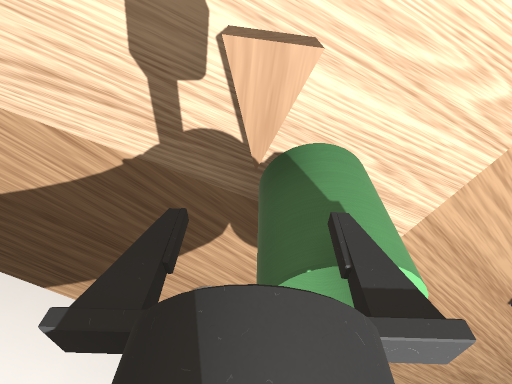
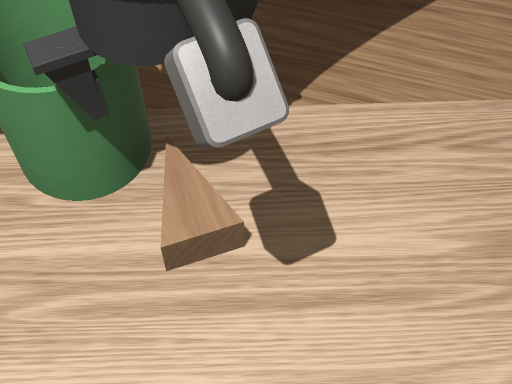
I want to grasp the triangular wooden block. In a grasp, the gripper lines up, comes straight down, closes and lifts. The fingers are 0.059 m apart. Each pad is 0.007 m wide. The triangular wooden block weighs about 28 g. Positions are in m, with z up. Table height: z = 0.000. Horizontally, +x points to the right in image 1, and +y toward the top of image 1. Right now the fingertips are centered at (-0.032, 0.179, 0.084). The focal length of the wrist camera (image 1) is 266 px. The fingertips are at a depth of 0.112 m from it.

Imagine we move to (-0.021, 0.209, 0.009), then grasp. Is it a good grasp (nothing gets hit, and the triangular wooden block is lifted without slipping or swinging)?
Yes.
